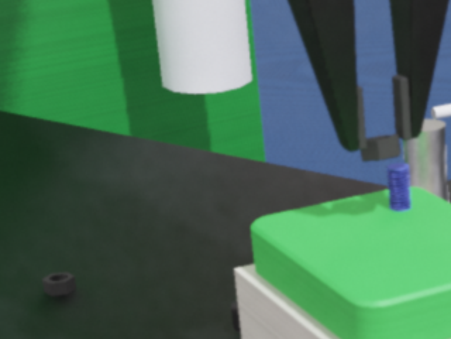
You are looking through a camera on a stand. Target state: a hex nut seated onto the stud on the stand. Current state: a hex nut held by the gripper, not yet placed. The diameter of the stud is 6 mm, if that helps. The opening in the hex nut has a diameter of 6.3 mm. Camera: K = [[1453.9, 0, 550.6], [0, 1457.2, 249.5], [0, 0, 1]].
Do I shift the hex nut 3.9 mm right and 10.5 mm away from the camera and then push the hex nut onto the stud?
Not yet. Swing the hex nut's tail end 5° right and 10° towards the camera, pivoting on its bottom. Then make that move, and guide it straight on.
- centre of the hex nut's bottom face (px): (381, 157)
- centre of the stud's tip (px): (397, 166)
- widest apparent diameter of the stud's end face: 22 px
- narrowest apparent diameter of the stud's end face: 7 px
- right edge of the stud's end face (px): (409, 165)
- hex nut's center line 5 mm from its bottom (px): (378, 138)
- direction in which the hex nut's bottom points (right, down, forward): [0.13, 0.97, 0.20]
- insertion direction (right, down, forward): [0.02, 0.93, 0.36]
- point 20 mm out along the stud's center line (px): (393, 91)
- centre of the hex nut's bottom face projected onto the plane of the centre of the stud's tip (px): (383, 179)
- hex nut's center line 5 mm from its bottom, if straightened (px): (380, 138)
